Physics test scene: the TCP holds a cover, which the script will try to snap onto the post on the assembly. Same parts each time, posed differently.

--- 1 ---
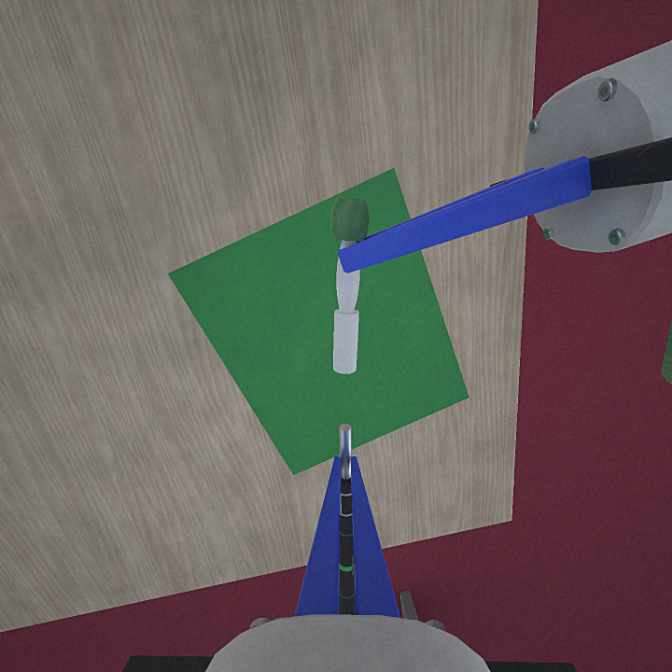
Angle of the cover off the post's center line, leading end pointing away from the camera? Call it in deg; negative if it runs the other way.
-1.6

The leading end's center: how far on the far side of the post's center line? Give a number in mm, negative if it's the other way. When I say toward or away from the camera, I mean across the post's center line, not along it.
-1.8

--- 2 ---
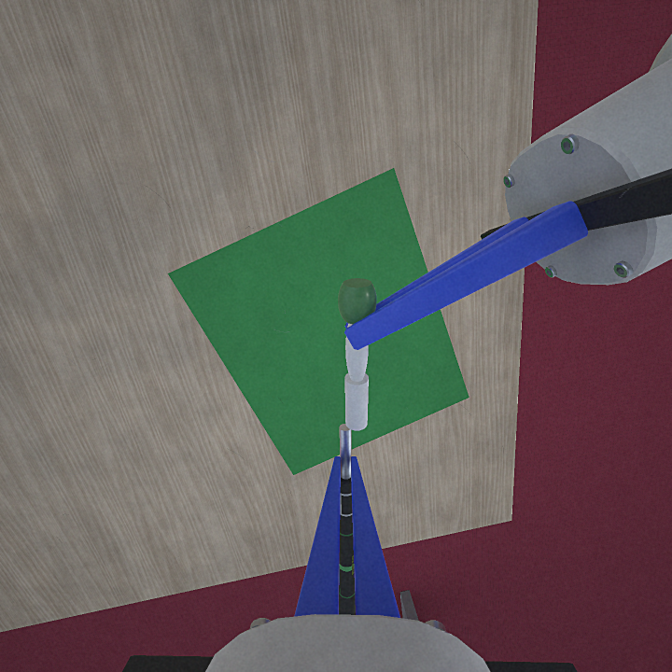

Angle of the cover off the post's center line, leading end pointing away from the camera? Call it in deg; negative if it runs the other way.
8.5

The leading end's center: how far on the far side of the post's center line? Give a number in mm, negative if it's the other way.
-1.4

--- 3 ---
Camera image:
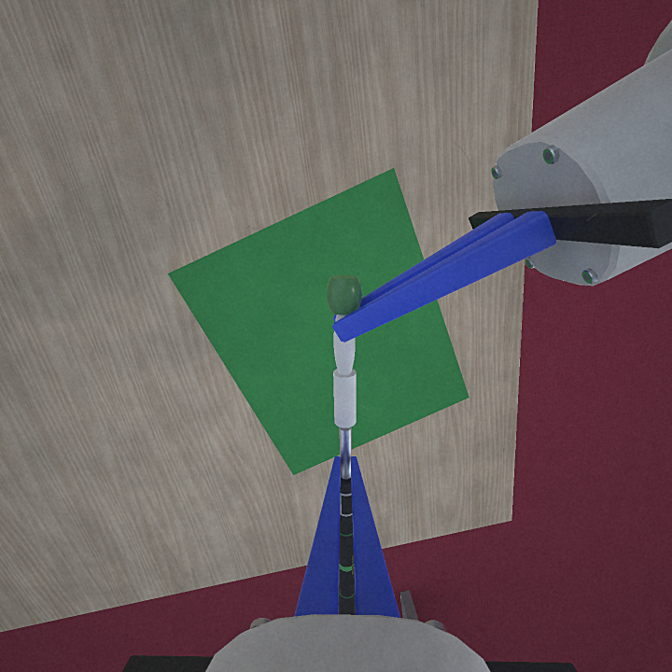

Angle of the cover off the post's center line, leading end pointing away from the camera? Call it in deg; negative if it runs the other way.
0.0

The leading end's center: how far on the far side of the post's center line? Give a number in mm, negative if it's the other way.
0.0

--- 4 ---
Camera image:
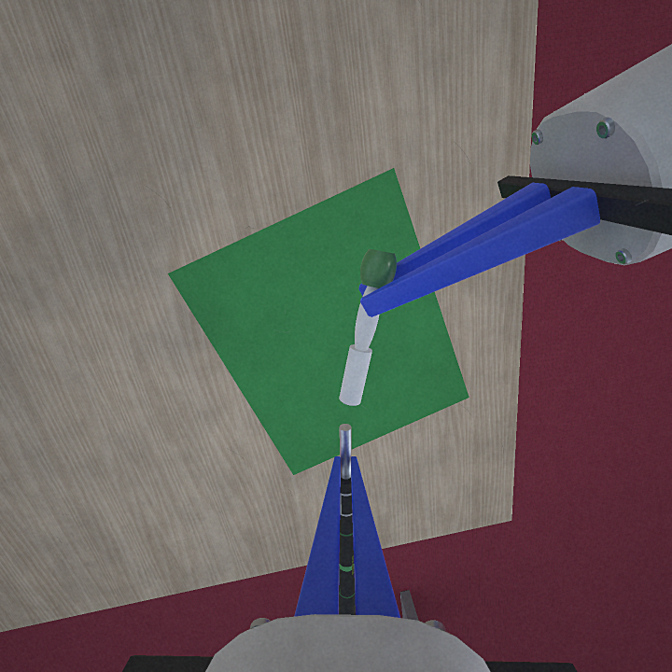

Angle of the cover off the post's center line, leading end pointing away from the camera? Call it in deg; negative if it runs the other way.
-3.9

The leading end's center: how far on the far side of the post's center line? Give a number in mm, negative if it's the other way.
1.5

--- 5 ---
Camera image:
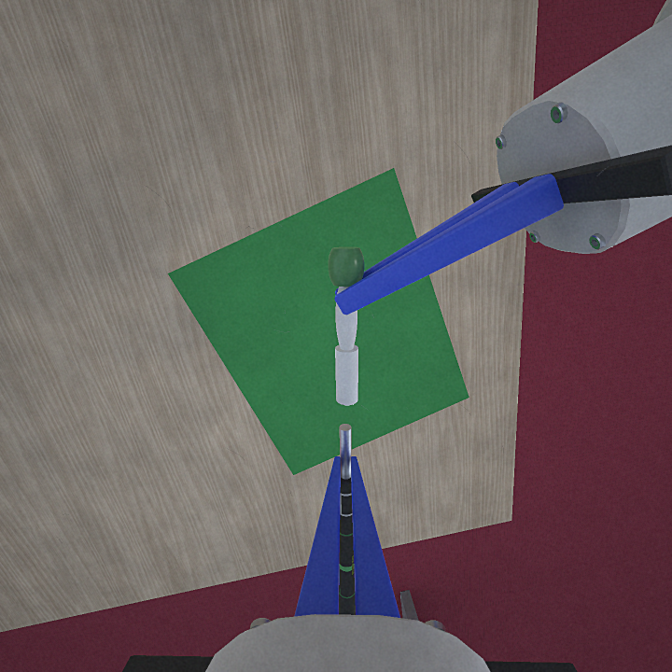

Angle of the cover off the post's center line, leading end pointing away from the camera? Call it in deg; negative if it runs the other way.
0.0

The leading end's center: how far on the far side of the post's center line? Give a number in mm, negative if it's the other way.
1.4

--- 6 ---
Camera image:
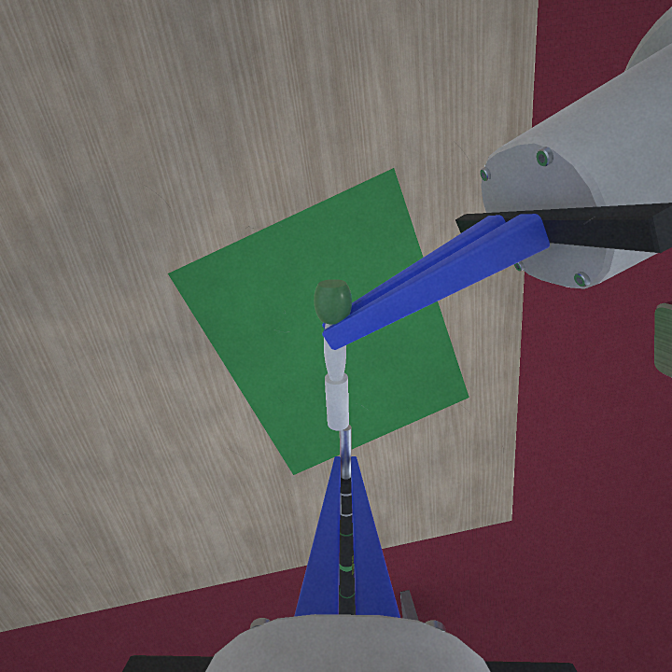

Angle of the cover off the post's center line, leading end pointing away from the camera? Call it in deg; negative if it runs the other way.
7.2

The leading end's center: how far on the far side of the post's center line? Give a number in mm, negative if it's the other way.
-0.6

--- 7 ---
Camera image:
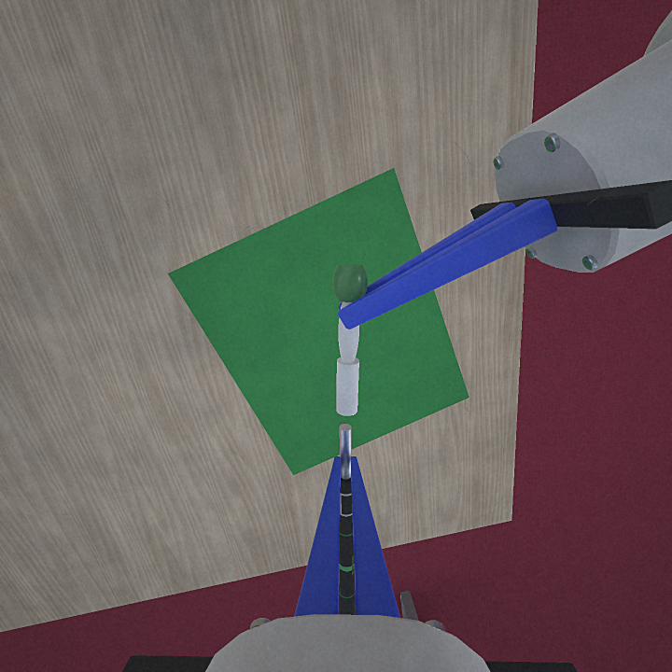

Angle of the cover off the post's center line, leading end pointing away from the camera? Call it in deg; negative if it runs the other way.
-1.1

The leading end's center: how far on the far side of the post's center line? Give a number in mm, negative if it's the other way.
3.3

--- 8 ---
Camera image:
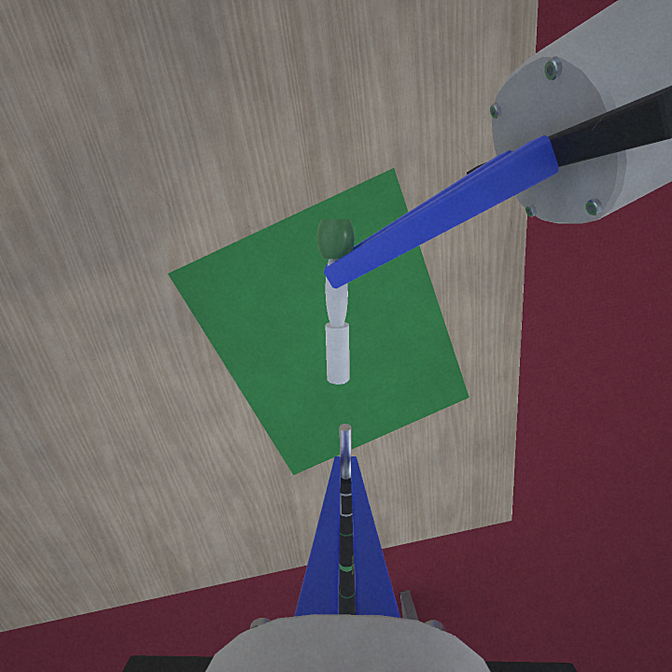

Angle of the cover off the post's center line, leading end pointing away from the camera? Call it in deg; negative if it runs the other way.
0.0

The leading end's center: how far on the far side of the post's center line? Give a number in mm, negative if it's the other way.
1.4
